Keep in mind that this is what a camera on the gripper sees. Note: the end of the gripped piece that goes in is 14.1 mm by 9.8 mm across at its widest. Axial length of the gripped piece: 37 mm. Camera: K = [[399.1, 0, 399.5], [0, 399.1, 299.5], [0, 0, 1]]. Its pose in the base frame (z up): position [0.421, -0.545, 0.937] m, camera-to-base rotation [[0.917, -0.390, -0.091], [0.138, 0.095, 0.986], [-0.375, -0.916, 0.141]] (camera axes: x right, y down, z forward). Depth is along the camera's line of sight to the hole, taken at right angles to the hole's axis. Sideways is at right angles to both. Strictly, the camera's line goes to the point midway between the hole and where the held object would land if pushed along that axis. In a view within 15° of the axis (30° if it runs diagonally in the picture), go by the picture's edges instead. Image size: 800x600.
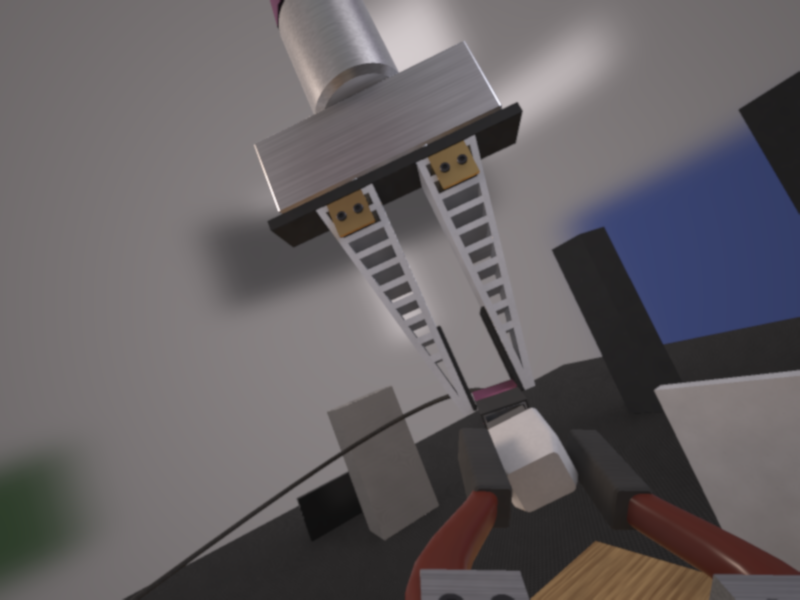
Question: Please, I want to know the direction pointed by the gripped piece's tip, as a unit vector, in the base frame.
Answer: [0.00, 0.98, 0.19]
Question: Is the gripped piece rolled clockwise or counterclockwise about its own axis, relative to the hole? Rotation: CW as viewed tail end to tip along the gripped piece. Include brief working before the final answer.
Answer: Across its tip, its midline runs from [493, 435] to [528, 416]
Matched to the hole, that would run from [491, 432] to [530, 419]
So it's rolled about 9° counterclockwise
=> counterclockwise
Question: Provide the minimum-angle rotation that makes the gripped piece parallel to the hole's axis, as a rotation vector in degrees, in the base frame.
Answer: [3, 0, 0]
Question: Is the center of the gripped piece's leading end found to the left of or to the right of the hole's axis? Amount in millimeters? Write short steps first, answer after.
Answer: Tip at [510, 426], hole at [509, 423]
Gap along the axis ≈ 2.7 mm
Pushed straight in, it lands at [509, 422]
Its miss has a component of 0.0 px right
Scale that way ≈ 2.8 px/mm
Offset = 0.0 / 2.8 = 0.0 mm
=> 0.0 mm
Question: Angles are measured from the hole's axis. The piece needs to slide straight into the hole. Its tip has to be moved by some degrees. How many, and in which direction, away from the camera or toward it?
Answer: 3 degrees, toward the camera.
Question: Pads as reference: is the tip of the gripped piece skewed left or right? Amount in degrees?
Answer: 3° right
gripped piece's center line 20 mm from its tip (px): [525, 452]
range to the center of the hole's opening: 15.5 cm
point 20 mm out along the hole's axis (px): [523, 450]
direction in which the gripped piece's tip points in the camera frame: [0.06, -0.08, 0.99]
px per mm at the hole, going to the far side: 2.7
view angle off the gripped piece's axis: 25°
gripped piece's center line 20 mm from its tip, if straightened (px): [525, 454]
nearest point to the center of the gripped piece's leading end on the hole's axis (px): [510, 426]
